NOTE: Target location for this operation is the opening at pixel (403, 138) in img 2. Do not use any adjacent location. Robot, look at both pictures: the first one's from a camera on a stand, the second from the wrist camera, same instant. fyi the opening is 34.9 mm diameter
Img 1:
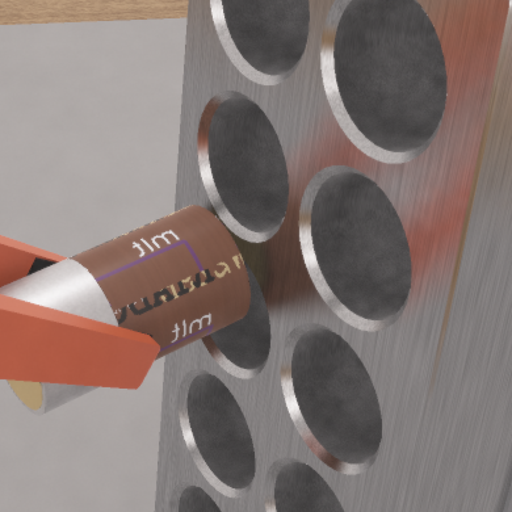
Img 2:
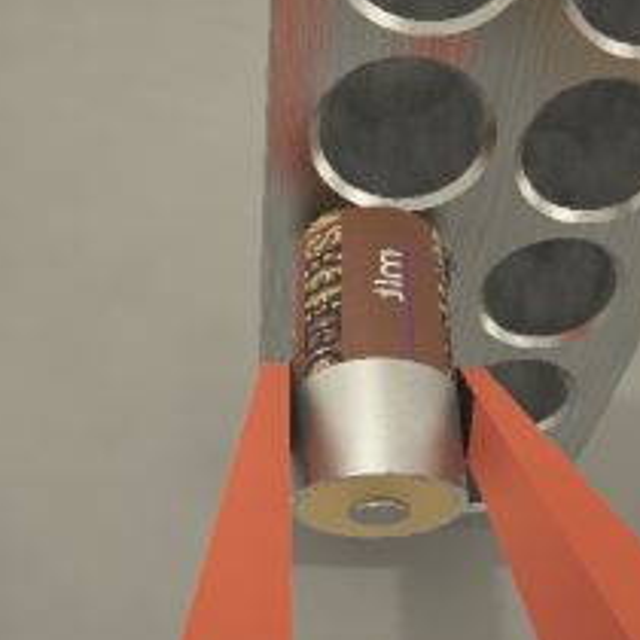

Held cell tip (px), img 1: (214, 262)
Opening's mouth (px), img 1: (240, 167)
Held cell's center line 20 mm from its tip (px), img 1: (151, 291)
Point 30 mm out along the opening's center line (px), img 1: (139, 195)
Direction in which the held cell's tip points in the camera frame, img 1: [0.85, -0.38, 0.37]
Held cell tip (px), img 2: (369, 253)
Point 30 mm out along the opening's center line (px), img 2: (415, 235)
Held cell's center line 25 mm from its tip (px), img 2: (372, 346)
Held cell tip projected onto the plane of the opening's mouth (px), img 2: (368, 245)
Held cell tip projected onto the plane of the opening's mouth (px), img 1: (222, 260)
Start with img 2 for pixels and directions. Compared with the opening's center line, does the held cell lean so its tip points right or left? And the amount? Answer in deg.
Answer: 1 degree right
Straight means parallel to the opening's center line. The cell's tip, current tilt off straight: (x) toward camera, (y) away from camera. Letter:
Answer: x
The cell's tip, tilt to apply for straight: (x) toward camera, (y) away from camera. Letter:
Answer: y
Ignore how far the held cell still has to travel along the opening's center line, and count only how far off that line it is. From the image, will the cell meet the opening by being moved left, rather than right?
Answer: No
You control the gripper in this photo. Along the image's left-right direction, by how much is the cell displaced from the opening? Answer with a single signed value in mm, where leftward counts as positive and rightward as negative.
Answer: +9.5 mm
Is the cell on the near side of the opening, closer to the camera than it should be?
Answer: No
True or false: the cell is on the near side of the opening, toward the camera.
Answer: False
